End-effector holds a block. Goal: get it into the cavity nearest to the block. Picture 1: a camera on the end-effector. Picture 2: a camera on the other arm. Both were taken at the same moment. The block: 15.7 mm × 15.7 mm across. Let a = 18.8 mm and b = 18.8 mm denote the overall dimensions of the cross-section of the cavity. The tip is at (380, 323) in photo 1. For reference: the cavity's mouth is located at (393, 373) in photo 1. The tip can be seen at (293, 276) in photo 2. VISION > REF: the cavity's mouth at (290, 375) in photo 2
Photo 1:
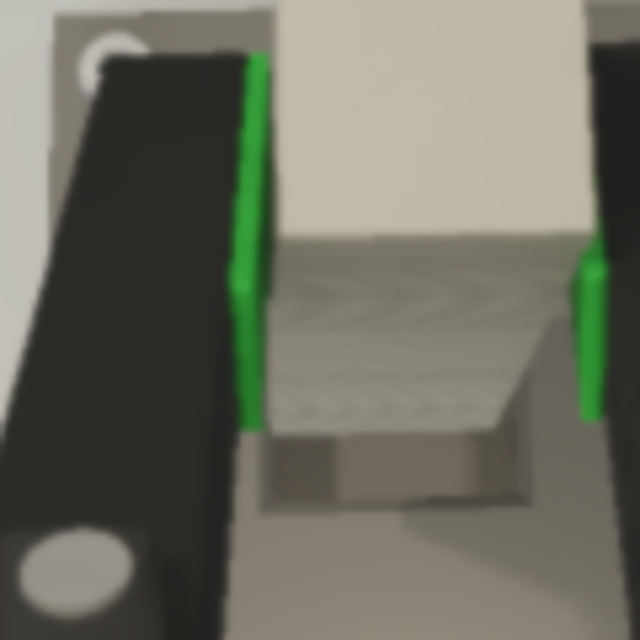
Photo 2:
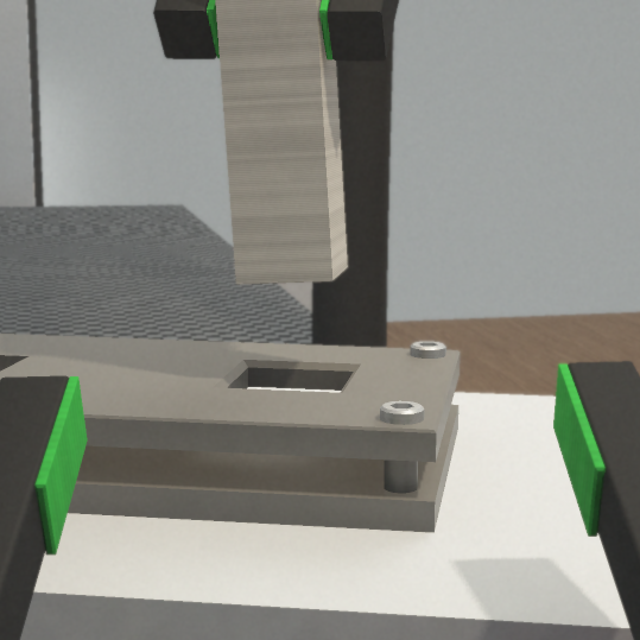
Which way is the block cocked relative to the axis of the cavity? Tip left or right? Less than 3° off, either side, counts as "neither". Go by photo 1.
Left
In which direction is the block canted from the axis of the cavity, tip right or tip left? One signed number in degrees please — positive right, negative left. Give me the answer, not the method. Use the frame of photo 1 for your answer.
-4
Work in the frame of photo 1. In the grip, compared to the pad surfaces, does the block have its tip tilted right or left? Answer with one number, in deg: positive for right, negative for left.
-4
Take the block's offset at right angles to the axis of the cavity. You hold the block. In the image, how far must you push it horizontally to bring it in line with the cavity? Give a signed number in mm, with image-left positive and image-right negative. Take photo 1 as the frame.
-1 mm
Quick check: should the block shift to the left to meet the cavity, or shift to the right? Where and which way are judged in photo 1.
It should shift to the right.
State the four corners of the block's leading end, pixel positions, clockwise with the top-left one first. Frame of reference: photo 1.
(269, 217), (485, 214), (492, 430), (270, 435)
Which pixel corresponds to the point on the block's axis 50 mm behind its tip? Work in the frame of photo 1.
(422, 135)
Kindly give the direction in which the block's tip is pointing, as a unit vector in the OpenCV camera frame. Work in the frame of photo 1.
[-0.11, 0.34, 0.94]
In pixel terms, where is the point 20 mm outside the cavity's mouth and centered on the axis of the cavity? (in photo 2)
(290, 256)
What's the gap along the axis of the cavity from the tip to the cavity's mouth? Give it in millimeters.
17 mm
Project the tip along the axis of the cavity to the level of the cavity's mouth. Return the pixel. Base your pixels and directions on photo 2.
(293, 375)
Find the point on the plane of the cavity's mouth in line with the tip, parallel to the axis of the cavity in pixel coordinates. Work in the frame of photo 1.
(384, 368)
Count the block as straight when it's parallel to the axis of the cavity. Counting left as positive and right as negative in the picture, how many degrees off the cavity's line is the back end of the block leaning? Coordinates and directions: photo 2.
4°
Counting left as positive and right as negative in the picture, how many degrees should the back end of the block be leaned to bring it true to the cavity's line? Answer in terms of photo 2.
-4°
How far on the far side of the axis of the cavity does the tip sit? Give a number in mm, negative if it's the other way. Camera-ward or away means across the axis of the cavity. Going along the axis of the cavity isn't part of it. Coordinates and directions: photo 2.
-1
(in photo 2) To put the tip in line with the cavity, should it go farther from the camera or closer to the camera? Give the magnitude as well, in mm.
Farther, 1 mm
